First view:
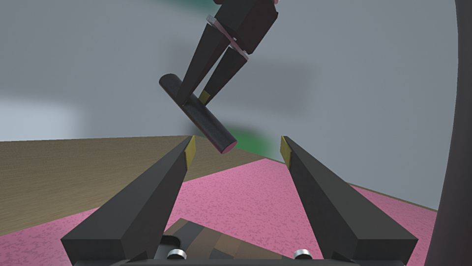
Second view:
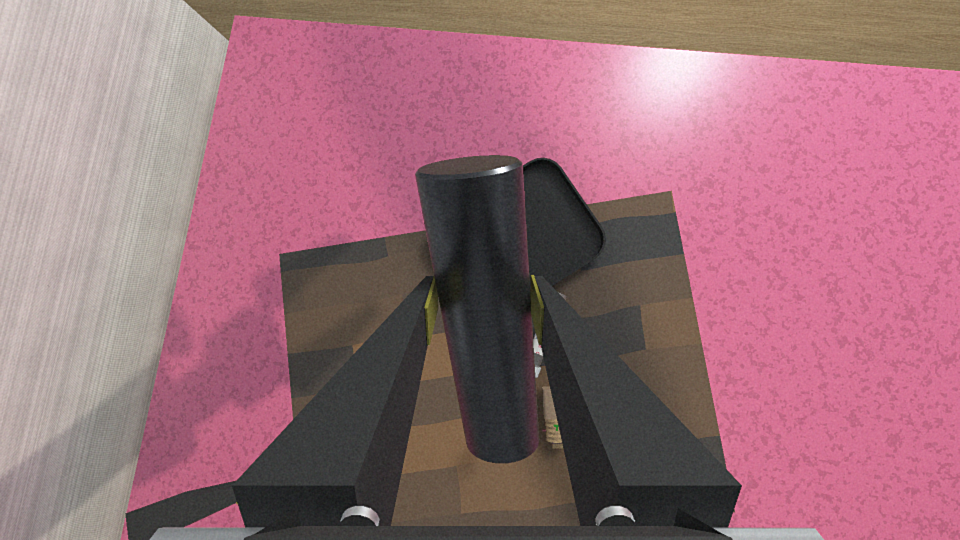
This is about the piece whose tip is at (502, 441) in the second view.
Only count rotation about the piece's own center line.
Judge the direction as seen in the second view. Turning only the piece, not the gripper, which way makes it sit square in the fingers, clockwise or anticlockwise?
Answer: anticlockwise

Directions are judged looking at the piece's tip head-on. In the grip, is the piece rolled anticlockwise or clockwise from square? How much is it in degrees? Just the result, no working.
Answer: 5° anticlockwise
